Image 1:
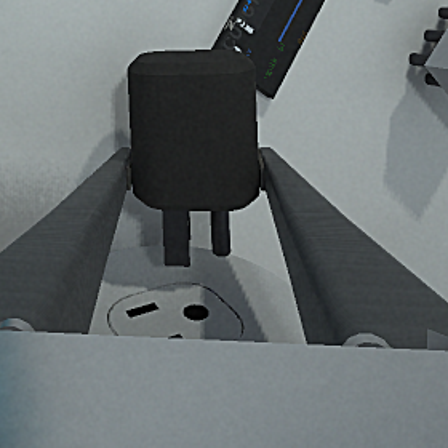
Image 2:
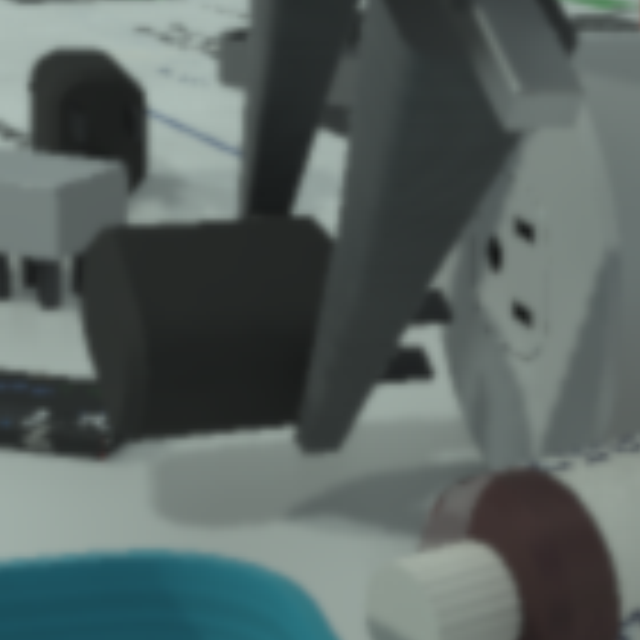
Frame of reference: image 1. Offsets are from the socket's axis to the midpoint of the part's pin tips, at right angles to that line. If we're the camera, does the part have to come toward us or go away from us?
toward us
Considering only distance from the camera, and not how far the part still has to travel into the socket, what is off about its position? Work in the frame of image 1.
It is too far from the camera
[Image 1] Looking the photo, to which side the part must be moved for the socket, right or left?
Left
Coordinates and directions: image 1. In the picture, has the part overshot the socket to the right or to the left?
It has overshot to the right.
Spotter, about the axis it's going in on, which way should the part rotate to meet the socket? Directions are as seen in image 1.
Counterclockwise
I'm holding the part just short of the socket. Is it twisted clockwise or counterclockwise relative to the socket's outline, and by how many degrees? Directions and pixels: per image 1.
Clockwise, 30.9 degrees.
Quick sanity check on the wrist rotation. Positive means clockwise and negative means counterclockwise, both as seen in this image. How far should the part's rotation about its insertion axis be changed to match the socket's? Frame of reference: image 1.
-30.9°
